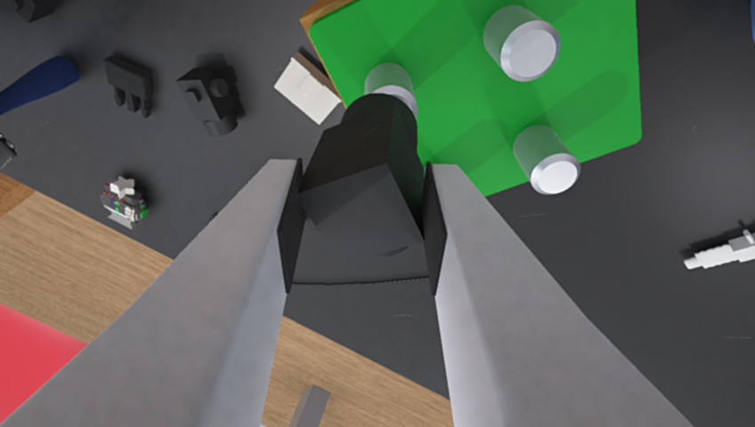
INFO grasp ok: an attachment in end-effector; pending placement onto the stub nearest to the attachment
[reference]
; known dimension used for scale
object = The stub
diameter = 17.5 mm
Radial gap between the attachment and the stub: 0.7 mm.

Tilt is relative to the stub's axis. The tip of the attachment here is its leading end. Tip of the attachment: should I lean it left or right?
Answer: Left.
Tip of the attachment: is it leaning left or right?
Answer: Right.
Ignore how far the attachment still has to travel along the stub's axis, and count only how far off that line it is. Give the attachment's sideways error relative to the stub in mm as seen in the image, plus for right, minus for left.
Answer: -4 mm
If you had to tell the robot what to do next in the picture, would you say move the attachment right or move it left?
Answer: I'd say move it right.
